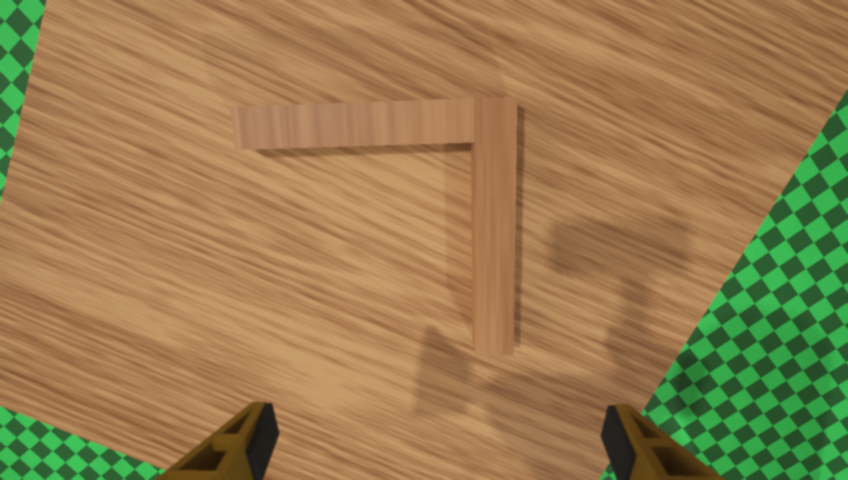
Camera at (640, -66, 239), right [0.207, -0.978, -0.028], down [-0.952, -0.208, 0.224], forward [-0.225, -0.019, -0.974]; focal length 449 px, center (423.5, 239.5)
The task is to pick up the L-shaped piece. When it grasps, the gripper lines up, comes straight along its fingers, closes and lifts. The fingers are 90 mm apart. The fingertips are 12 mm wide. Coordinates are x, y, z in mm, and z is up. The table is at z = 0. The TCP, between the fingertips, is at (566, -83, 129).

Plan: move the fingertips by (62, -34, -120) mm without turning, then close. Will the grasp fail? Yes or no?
No

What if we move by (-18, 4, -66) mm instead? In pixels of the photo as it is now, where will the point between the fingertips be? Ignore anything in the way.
(418, 358)

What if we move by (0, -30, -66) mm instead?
(507, 336)
